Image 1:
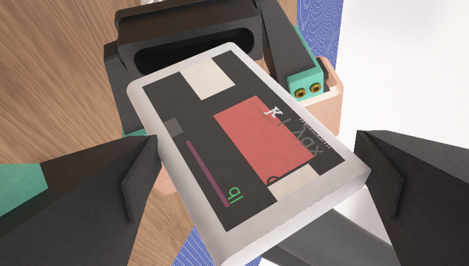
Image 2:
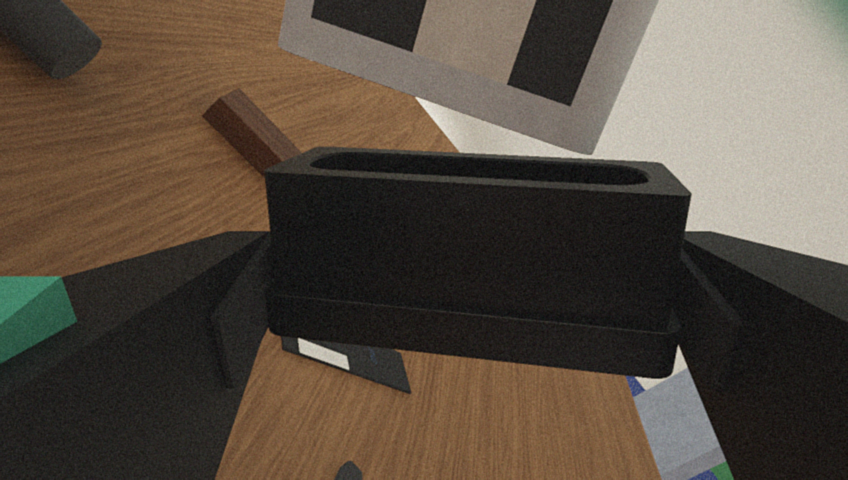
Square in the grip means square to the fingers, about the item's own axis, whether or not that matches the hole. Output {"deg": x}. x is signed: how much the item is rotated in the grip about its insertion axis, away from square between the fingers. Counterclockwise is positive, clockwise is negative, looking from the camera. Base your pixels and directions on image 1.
{"deg": 4}
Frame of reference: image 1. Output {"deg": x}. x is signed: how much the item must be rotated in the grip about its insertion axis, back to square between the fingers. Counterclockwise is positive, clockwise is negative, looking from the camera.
{"deg": -4}
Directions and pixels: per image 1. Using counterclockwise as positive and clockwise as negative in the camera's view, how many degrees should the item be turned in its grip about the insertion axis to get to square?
-4°
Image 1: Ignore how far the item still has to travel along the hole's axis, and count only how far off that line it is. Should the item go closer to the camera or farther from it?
Closer
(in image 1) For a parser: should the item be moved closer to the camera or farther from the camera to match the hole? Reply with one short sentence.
It should be moved closer to the camera.
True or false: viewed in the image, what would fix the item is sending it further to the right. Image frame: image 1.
True
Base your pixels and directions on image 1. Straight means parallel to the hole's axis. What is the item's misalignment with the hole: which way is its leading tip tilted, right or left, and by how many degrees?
Left, 17 degrees
